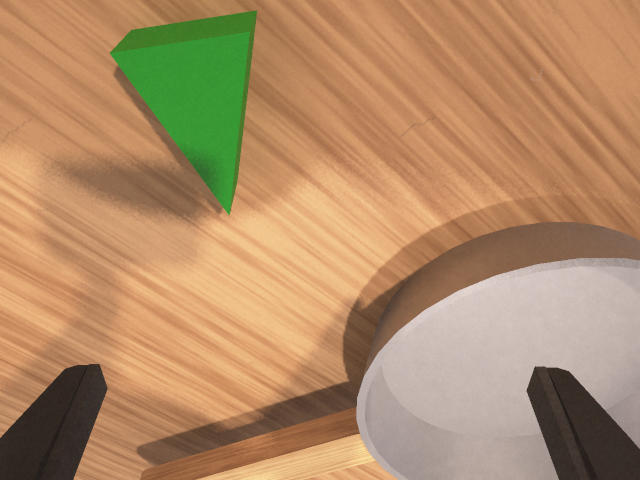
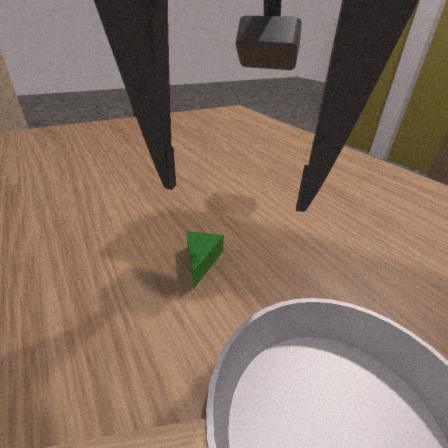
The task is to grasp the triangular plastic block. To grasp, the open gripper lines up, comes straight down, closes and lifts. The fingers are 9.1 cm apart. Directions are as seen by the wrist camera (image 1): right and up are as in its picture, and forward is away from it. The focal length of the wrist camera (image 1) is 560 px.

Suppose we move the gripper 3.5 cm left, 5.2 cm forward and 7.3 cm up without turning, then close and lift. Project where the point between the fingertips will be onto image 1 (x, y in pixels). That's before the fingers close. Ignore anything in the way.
(203, 97)

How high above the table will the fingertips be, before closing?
1.1 cm

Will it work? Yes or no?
Yes

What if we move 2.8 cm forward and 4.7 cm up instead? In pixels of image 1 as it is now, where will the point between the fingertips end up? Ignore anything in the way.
(317, 174)

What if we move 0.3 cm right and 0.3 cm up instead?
(332, 361)
